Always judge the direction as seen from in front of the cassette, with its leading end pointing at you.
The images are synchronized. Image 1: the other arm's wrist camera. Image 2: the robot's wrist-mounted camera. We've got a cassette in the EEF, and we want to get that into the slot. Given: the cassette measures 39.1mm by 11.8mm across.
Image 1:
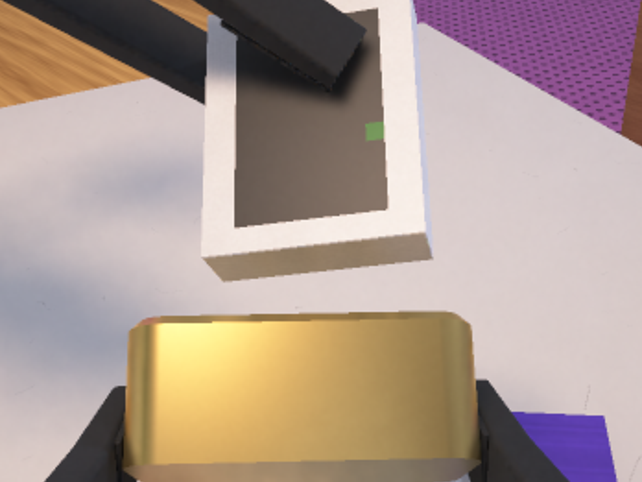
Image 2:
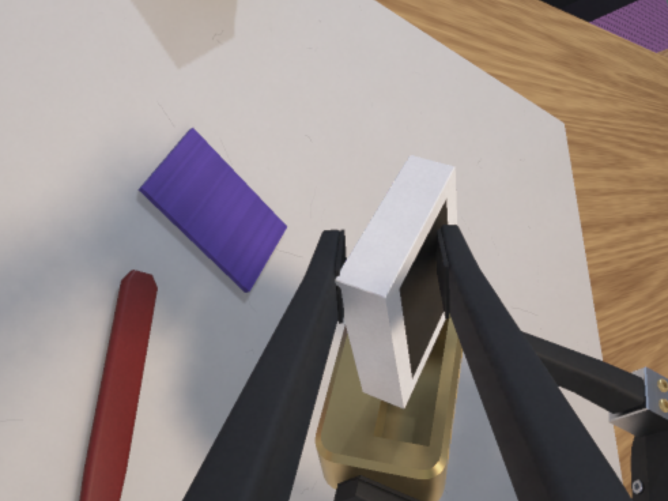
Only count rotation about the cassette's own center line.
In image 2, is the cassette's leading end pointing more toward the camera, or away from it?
Away

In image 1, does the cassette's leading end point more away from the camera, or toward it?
Toward

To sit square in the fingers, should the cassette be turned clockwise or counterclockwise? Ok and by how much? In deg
27° clockwise

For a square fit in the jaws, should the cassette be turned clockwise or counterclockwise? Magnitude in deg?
27° clockwise
